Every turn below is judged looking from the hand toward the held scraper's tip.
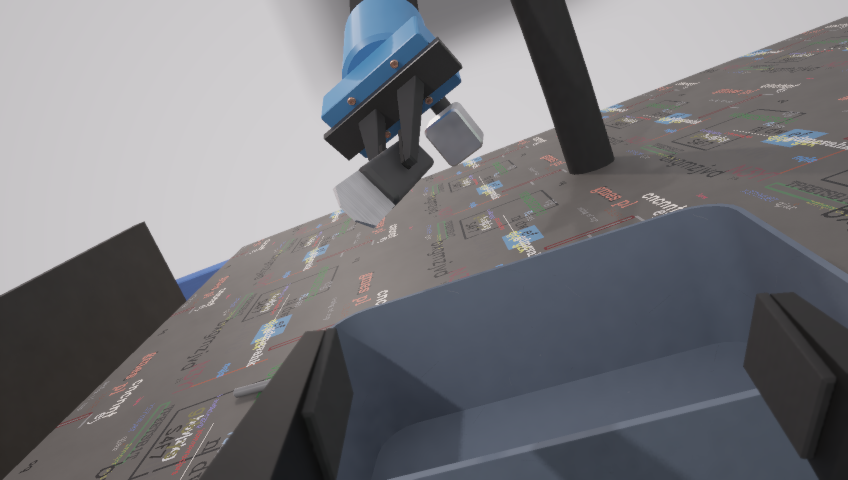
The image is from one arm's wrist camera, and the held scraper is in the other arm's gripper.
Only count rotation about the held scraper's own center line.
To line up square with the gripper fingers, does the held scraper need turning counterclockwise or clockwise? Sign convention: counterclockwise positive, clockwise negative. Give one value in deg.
8
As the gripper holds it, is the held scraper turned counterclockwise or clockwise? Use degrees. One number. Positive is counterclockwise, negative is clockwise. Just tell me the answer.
-8
